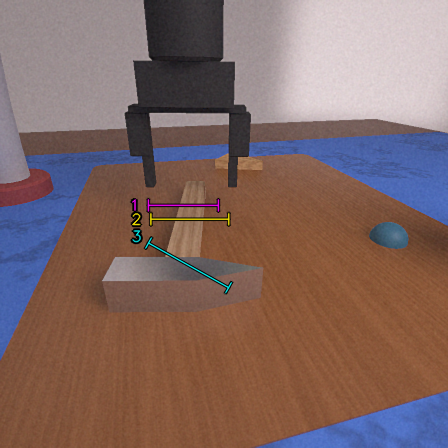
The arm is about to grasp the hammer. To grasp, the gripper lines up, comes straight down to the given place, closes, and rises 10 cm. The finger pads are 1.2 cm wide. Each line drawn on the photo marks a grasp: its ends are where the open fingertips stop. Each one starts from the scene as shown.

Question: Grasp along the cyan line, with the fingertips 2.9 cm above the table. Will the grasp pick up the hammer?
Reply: No.

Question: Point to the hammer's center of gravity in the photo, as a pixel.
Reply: (175, 274)

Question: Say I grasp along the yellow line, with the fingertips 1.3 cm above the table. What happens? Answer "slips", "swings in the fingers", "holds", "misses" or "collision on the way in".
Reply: swings in the fingers
